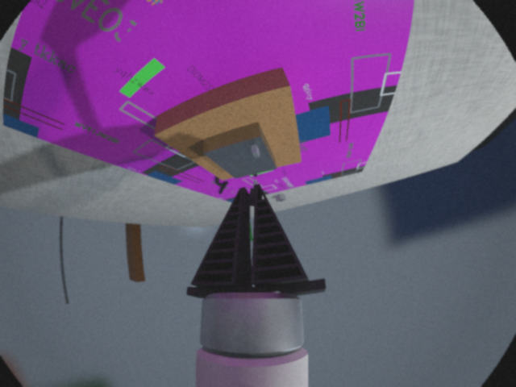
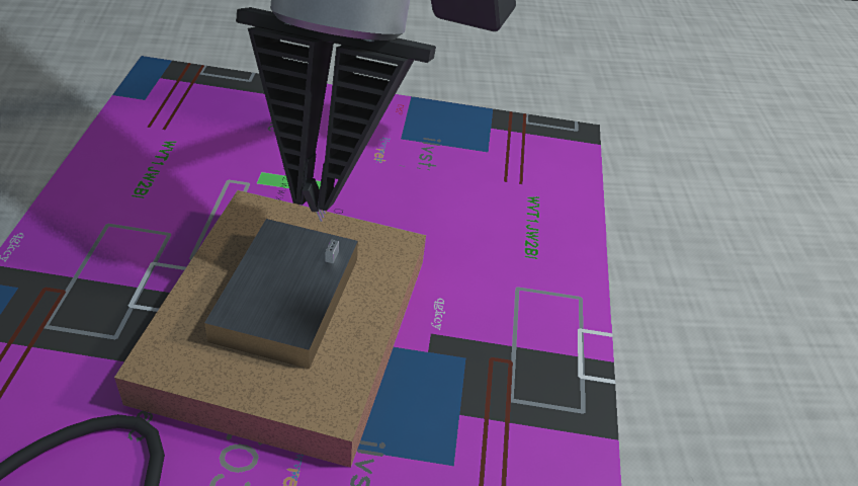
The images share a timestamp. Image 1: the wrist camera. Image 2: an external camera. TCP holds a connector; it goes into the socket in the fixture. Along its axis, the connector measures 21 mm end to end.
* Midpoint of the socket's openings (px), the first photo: (256, 155)
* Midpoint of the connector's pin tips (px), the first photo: (255, 180)
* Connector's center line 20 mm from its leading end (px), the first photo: (251, 204)
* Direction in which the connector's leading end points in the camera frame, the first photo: [0.16, -0.98, 0.09]
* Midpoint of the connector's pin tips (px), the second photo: (323, 217)
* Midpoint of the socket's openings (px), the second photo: (332, 246)
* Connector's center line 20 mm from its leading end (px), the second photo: (308, 185)
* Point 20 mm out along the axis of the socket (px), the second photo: (332, 216)
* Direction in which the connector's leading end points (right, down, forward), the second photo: [0.23, 0.70, 0.68]
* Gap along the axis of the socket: 20.4 mm
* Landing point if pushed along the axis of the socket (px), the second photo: (323, 247)
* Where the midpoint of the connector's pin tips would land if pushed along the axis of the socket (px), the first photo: (252, 157)
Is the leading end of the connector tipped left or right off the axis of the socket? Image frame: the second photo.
Right
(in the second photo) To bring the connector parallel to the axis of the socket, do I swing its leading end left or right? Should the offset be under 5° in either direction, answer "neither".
Left
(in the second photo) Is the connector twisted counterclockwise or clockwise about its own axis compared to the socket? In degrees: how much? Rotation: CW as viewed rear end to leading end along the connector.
Hard to tell from this view: probably between 23.0° clockwise and 6.0° counterclockwise. A closer look or another angle would help.
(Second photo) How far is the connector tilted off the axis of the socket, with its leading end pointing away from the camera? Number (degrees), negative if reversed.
-2.5
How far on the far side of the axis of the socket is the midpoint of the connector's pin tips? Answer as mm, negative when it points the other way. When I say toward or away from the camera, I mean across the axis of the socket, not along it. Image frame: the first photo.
3.1
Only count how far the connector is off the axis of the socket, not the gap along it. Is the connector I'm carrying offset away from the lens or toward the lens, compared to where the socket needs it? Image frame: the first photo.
It's offset away from the lens.
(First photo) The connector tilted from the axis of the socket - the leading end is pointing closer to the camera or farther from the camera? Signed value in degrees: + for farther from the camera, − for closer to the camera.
-7.9
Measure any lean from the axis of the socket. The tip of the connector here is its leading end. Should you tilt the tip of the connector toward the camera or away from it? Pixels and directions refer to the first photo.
away
